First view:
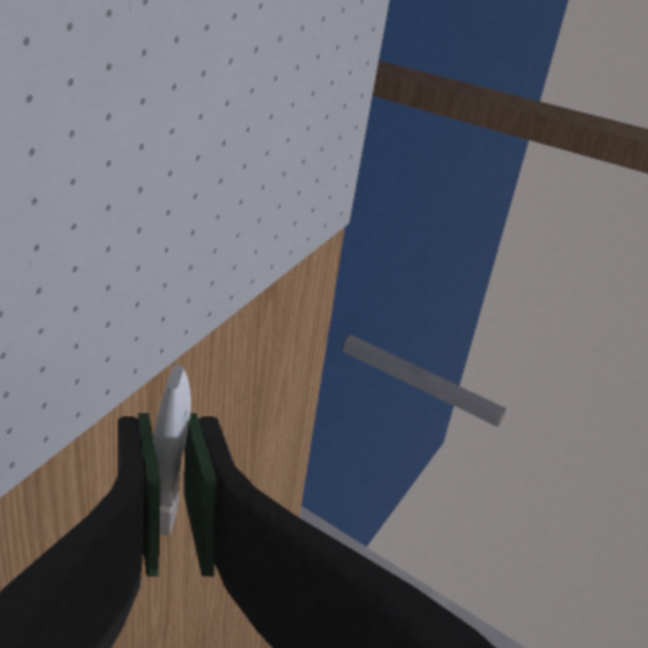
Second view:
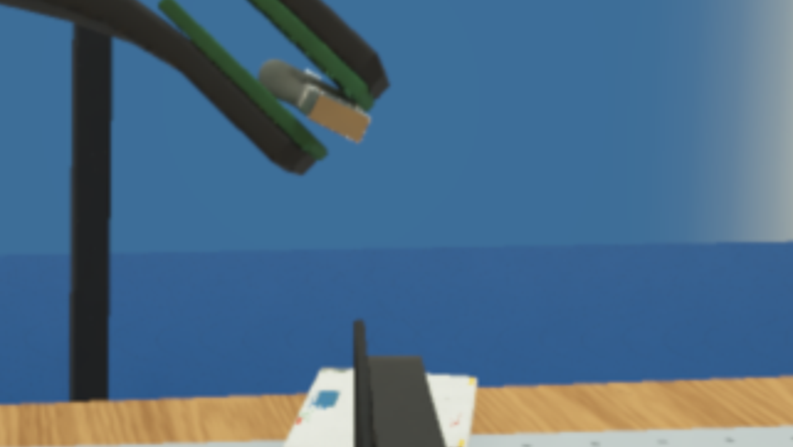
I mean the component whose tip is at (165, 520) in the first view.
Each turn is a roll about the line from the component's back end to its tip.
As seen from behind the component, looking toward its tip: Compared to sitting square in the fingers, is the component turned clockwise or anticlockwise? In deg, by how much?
clockwise, 18°

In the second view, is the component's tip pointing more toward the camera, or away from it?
toward
